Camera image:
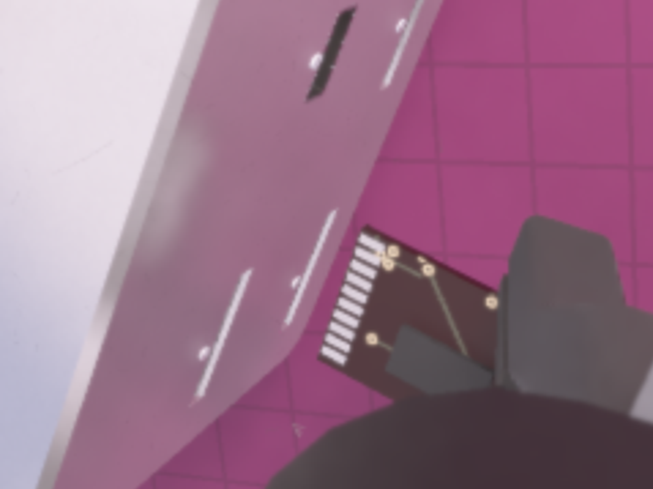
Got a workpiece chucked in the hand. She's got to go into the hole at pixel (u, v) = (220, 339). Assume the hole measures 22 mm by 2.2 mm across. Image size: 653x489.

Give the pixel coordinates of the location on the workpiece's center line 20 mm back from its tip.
[470, 361]
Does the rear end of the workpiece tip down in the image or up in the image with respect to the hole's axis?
Up
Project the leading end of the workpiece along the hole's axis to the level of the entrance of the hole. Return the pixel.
[260, 246]
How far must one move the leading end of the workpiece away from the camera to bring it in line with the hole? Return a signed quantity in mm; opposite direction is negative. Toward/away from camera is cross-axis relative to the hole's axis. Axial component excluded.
7
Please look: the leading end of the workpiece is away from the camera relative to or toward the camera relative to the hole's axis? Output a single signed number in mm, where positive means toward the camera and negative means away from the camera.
7
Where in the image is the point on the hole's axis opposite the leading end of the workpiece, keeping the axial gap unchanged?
[298, 385]
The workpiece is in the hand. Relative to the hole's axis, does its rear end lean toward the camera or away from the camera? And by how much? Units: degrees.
Toward, 4°
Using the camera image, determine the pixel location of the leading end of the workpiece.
[340, 292]
